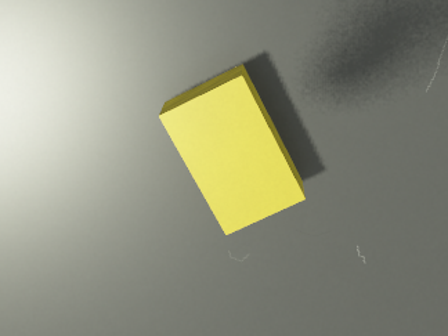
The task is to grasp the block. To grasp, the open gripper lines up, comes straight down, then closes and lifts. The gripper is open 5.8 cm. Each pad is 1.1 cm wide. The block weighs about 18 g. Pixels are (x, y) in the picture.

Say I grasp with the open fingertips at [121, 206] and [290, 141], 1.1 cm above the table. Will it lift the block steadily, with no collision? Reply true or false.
true
